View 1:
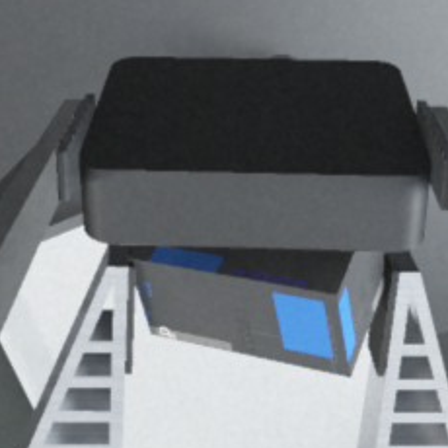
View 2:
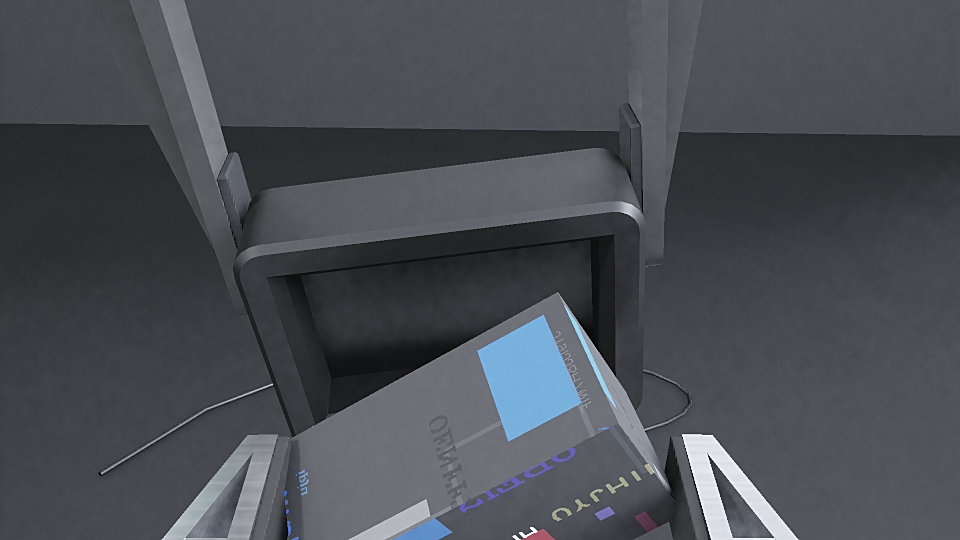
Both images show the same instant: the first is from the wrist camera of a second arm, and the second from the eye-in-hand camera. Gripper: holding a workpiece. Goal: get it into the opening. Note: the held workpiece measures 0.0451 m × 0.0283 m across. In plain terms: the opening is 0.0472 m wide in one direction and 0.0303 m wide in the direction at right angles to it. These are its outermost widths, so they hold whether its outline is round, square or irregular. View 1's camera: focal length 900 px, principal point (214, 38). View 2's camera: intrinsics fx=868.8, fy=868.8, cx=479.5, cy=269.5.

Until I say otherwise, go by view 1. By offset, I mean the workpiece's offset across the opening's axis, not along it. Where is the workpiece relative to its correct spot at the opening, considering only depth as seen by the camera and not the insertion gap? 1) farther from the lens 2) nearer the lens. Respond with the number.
1
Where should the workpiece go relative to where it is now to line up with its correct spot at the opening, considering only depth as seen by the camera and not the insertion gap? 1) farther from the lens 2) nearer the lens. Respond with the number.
2
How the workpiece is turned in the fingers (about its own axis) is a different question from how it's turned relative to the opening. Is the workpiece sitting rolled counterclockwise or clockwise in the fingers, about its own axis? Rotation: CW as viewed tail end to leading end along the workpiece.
counterclockwise
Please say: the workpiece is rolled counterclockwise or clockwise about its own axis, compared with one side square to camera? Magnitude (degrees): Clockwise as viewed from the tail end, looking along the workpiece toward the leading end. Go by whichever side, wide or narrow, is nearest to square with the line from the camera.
30° counterclockwise
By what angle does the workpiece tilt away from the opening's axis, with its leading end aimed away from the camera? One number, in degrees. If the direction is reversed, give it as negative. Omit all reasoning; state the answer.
-6
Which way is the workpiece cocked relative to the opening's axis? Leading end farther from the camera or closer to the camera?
closer
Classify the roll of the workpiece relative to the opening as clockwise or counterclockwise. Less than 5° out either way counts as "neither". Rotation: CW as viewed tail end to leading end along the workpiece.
counterclockwise
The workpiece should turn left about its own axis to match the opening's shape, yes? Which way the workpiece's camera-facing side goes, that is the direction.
no
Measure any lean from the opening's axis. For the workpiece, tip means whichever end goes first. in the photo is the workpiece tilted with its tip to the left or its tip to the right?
left
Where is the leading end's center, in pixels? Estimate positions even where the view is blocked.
(252, 227)
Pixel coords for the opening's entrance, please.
(253, 183)
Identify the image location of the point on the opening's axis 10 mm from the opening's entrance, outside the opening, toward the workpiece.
(252, 225)
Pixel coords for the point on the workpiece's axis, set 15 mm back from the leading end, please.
(264, 280)
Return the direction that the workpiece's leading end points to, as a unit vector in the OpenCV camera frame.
[-0.19, -0.86, -0.47]
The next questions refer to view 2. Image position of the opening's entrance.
(454, 341)
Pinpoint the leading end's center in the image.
(460, 416)
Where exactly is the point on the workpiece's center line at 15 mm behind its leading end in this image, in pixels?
(486, 502)
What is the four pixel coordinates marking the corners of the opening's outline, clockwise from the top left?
(283, 286), (601, 246), (604, 389), (327, 423)
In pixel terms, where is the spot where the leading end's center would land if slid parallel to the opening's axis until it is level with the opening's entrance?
(456, 356)
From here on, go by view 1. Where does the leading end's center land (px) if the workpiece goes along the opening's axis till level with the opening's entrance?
(253, 174)
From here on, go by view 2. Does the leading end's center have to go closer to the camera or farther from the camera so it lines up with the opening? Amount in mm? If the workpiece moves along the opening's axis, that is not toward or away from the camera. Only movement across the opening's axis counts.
3.5 mm closer
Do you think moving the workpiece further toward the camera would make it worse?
No
